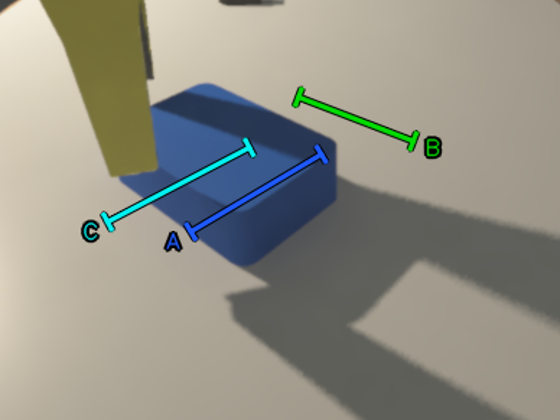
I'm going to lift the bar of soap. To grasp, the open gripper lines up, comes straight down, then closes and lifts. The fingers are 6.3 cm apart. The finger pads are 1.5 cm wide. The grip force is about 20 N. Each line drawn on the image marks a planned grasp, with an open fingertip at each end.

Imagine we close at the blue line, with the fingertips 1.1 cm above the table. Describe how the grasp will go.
It's held firmly, and lifts cleanly.
